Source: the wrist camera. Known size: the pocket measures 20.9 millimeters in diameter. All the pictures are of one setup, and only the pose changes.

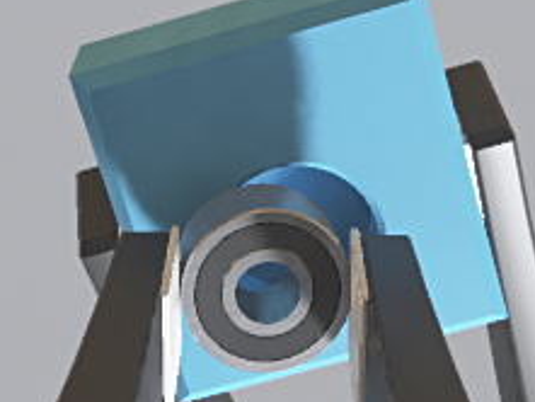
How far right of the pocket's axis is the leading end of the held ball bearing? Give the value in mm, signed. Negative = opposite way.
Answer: -5.1
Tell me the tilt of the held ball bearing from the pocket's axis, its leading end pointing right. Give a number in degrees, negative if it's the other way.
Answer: -5
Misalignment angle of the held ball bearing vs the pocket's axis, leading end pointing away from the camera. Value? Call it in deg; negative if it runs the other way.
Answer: 4
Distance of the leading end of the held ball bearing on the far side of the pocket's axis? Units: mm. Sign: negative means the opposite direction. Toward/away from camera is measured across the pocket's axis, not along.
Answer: -0.6
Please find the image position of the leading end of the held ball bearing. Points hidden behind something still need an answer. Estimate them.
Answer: (257, 261)
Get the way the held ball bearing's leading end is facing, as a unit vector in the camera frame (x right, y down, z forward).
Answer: [-0.08, -0.17, 0.98]

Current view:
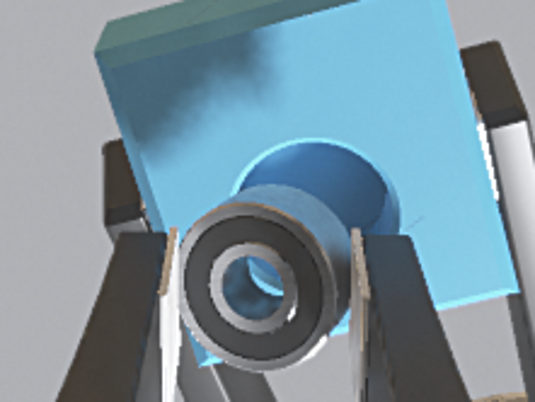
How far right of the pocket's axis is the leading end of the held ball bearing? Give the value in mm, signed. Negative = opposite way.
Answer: -4.8
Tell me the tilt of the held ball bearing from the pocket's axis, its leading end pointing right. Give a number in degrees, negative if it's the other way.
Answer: 18
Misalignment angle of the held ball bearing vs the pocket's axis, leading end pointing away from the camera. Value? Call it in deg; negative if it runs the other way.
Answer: 12
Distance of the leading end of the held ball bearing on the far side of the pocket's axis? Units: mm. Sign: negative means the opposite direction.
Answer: 0.9
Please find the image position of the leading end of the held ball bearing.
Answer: (277, 265)
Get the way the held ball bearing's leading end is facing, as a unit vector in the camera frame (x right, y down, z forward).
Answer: [0.36, -0.09, 0.93]

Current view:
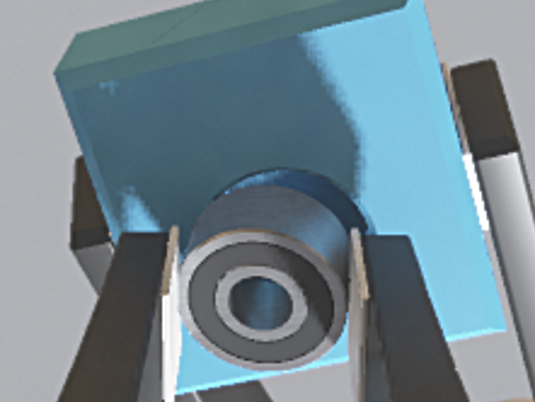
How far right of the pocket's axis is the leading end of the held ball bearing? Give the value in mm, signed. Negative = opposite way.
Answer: -1.8
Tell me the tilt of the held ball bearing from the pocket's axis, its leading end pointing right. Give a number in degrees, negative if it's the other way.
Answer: 4
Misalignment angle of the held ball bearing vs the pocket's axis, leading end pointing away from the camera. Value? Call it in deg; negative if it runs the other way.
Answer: -5
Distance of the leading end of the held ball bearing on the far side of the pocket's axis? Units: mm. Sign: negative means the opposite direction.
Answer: 0.2
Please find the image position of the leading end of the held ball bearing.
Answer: (270, 255)
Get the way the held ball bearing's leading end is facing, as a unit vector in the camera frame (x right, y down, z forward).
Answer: [0.17, -0.40, 0.90]

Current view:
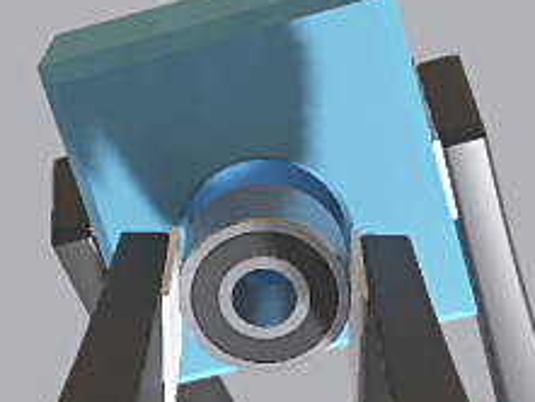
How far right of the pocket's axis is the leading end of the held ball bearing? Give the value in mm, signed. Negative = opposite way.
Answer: 0.0
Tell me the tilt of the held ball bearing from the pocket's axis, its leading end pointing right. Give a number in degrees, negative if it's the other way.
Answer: 0
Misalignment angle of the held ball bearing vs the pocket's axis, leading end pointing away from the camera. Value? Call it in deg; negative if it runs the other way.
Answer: 0
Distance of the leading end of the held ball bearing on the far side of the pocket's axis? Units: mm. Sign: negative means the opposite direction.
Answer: 0.0
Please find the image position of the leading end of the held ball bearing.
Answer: (264, 258)
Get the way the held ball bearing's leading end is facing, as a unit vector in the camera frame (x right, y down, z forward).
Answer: [0.05, -0.28, 0.96]

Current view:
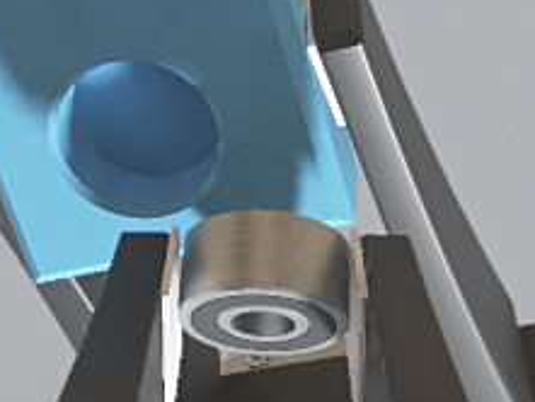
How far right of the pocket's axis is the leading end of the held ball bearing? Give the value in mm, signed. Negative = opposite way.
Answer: 19.1
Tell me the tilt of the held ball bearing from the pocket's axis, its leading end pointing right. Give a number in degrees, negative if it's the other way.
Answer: -11
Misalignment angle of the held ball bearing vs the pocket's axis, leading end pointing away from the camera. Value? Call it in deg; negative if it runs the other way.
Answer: -31
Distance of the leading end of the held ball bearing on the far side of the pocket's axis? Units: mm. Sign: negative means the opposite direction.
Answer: 4.7
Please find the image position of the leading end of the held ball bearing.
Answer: (266, 248)
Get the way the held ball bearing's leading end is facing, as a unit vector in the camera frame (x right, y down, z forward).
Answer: [0.07, -0.81, 0.59]

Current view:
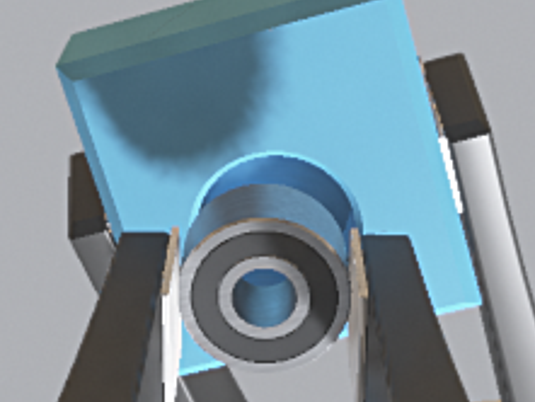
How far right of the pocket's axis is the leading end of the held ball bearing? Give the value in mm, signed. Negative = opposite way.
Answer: -1.5
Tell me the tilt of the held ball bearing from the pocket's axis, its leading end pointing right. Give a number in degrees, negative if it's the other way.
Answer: 0
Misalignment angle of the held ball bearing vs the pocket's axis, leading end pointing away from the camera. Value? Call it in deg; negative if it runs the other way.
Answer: 0
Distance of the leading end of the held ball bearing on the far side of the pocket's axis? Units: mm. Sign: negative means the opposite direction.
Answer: -1.3
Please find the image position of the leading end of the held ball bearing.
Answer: (264, 258)
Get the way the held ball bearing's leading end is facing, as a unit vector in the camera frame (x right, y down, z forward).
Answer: [0.05, -0.28, 0.96]

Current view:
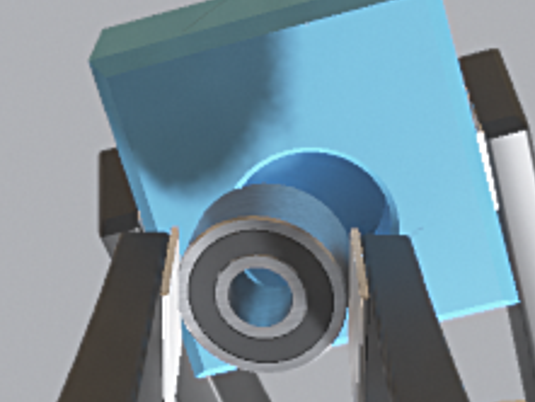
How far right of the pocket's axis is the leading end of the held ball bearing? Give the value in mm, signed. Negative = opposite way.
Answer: -5.1
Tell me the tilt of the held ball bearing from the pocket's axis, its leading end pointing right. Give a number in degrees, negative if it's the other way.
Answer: 8
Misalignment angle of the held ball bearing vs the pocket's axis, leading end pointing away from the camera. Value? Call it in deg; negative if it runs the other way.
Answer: 1
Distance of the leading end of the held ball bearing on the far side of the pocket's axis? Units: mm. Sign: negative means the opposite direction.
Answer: -0.3
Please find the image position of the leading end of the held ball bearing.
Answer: (271, 259)
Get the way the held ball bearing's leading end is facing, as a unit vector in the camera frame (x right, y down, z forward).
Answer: [0.18, -0.27, 0.95]

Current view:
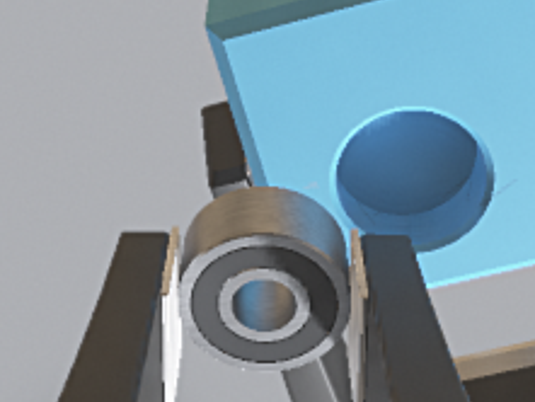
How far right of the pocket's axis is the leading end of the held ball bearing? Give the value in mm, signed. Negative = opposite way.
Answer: -19.8
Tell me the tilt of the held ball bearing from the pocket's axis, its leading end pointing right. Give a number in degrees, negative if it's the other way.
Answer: 1
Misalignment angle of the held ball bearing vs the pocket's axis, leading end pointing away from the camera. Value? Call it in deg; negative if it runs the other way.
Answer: -6
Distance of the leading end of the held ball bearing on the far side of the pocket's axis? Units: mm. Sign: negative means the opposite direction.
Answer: -3.2
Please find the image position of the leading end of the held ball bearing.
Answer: (264, 254)
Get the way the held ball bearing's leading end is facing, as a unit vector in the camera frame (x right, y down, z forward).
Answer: [0.05, -0.44, 0.90]
